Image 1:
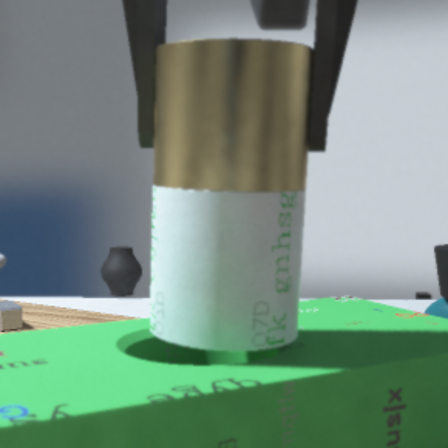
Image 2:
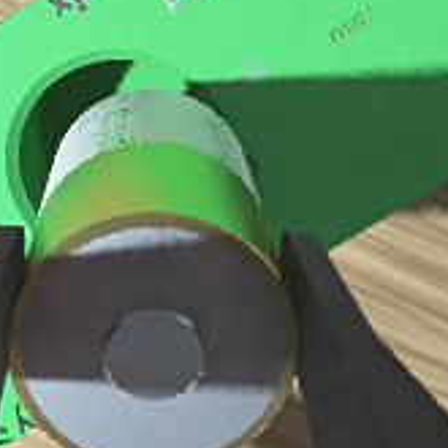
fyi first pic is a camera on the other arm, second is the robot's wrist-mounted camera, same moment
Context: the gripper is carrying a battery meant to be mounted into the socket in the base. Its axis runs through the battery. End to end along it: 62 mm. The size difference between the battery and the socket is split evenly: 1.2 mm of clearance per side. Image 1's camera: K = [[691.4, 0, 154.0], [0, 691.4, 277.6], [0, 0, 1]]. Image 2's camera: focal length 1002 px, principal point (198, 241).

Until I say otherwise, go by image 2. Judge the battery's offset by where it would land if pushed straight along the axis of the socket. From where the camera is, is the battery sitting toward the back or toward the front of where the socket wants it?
back
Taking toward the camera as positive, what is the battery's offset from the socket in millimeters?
-1.5 mm
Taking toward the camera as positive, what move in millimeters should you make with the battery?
1.5 mm
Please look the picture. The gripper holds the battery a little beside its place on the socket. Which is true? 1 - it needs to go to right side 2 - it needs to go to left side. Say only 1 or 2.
2
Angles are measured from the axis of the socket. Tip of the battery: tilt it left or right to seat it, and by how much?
Right by 2.6°
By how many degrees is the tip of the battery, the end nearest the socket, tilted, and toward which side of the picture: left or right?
2.6° to the left
